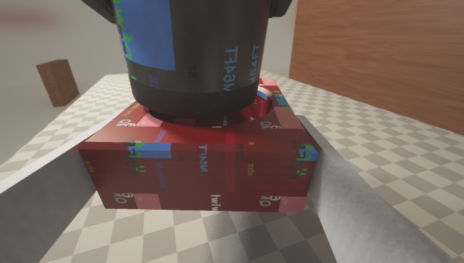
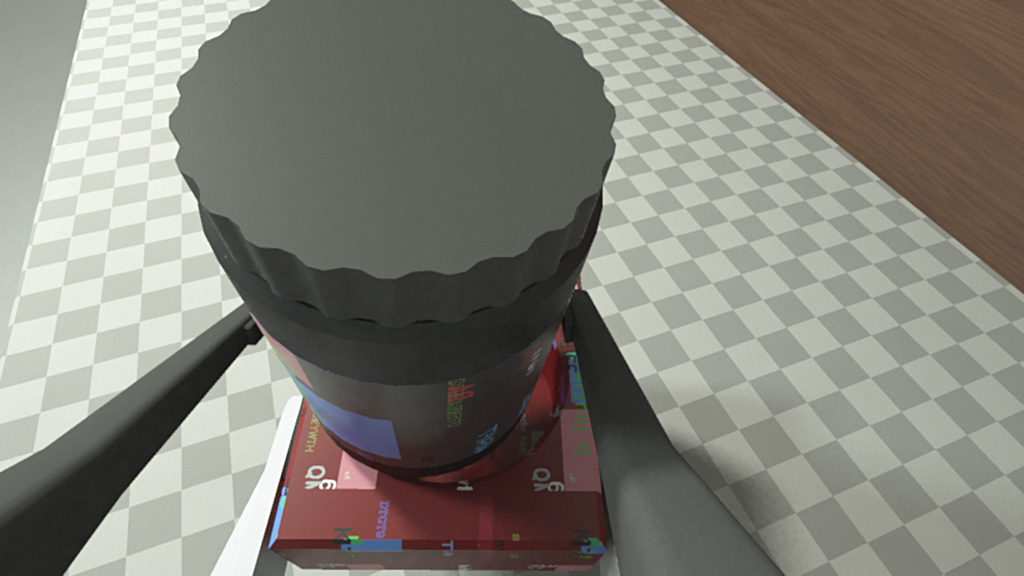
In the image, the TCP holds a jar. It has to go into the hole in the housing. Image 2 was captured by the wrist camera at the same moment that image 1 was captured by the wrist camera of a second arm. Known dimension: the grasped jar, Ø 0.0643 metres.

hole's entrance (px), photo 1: [211, 96]
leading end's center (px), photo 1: [197, 90]
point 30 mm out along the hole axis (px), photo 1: [208, 38]
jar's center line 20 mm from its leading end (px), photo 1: [196, 52]
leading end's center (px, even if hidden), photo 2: [424, 365]
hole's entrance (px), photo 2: [450, 365]
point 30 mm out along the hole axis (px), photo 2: [444, 310]
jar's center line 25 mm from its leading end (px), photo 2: [422, 326]
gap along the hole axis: 4.2 mm
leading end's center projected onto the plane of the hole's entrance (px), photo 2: [426, 372]
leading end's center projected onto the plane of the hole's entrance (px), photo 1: [198, 97]

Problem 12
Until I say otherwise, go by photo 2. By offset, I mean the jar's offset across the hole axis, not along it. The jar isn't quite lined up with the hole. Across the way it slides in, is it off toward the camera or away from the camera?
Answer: toward

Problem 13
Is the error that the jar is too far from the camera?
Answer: No

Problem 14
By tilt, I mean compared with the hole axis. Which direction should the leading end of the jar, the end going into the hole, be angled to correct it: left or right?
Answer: right

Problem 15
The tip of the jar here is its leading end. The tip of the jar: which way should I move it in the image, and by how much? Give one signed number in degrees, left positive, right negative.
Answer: -3°

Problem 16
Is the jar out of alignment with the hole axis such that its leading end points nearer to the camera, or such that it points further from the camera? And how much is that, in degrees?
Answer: 5° further

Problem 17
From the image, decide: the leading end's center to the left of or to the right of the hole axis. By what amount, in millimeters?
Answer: 7.5 mm left

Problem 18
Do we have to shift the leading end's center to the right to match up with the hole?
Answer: yes
